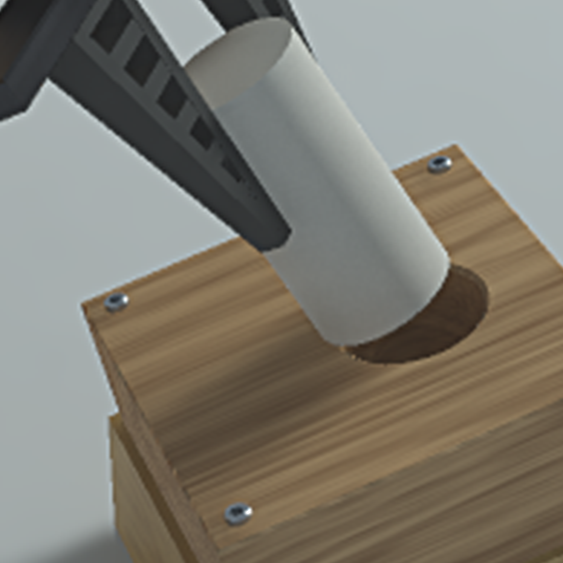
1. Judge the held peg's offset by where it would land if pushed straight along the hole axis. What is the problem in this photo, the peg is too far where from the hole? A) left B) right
A
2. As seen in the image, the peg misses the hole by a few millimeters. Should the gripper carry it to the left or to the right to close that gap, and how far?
To the right, 3.2 mm
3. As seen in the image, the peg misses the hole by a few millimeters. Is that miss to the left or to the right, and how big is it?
To the left, 3.2 mm
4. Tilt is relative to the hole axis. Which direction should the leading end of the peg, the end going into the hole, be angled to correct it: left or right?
left
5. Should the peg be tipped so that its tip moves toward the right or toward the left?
Its tip should move toward the left.
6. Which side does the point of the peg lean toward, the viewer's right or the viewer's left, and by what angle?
The viewer's right, 16°
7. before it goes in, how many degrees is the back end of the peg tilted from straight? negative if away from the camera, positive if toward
-6°
